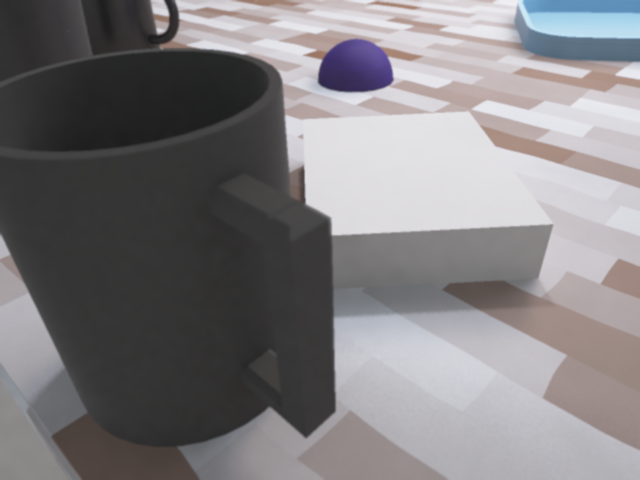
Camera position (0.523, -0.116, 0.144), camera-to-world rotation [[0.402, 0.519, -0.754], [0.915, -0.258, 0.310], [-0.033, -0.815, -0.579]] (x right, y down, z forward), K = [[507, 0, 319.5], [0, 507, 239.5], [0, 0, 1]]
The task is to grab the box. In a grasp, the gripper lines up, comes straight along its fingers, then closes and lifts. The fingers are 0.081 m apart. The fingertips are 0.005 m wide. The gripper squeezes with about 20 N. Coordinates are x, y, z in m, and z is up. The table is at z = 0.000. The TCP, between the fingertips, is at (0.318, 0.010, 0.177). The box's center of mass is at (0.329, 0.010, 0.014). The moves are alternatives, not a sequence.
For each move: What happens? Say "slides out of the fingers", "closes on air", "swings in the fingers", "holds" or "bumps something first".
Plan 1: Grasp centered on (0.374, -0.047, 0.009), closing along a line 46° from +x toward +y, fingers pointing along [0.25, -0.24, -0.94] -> slides out of the fingers
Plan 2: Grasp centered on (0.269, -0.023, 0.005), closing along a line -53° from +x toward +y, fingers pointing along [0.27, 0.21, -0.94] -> slides out of the fingers
